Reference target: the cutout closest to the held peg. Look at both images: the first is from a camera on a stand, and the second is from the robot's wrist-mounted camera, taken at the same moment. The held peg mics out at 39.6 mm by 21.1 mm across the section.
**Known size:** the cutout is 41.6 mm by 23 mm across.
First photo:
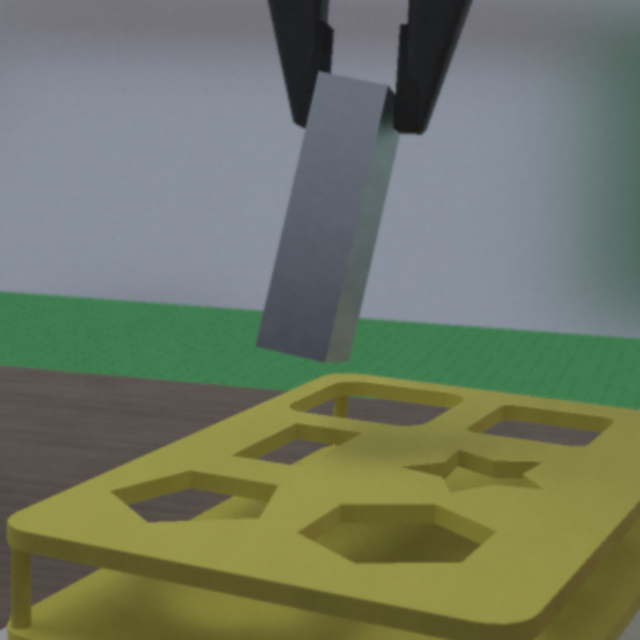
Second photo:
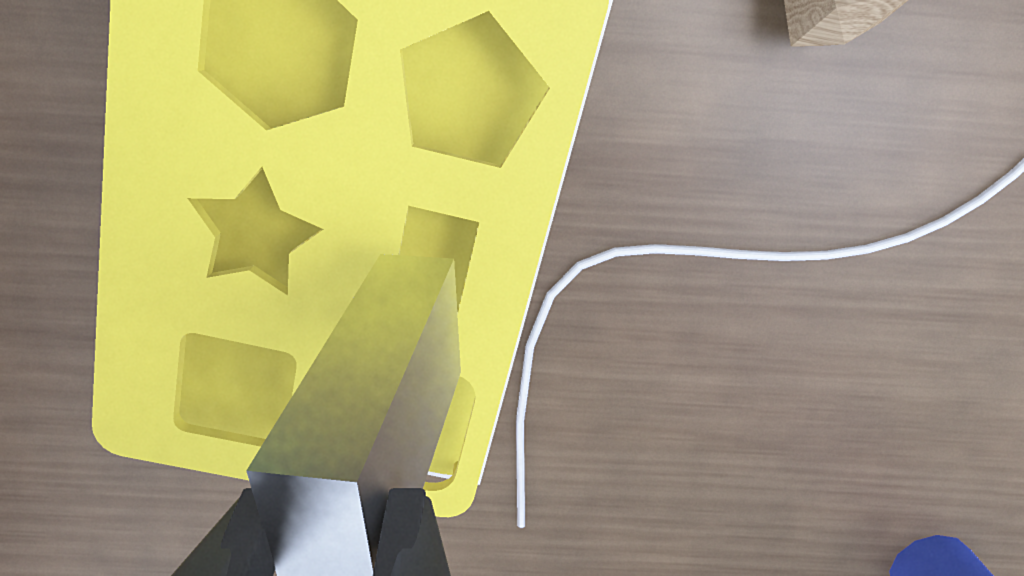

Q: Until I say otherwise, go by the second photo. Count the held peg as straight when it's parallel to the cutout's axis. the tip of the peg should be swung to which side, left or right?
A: left

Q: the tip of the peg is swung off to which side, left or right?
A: right

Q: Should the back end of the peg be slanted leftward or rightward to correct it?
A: It should be slanted rightward.

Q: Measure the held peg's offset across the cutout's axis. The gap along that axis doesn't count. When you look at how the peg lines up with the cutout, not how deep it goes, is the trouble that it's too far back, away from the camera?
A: Yes

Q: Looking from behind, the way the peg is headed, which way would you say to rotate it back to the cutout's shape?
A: Clockwise.

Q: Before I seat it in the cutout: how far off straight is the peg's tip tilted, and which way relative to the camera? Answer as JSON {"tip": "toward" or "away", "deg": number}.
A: {"tip": "toward", "deg": 14}

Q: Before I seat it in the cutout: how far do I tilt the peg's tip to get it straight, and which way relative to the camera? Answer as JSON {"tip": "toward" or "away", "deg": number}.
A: {"tip": "away", "deg": 14}

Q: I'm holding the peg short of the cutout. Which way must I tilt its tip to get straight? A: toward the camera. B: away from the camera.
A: B
